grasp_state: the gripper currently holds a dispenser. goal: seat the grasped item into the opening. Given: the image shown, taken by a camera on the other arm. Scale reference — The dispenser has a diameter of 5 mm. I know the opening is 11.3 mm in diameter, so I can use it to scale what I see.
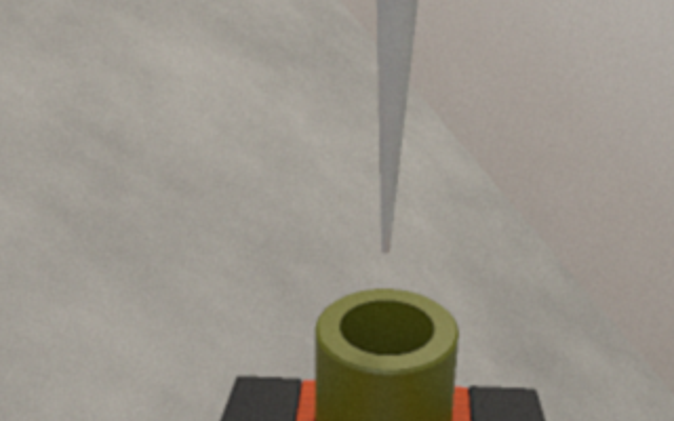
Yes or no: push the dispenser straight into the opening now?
Yes. It's lined up and straight, so guide it straight in.
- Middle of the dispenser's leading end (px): x=385, y=250
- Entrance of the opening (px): x=386, y=327
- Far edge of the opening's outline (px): x=387, y=299
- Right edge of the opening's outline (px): x=434, y=328
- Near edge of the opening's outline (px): x=385, y=356
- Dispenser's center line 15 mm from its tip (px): x=391, y=134
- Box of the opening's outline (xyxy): [339, 299, 434, 356]
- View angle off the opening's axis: 54 degrees
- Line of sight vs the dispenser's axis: 57 degrees
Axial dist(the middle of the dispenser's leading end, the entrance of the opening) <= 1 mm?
No
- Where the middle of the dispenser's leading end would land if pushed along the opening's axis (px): x=383, y=318
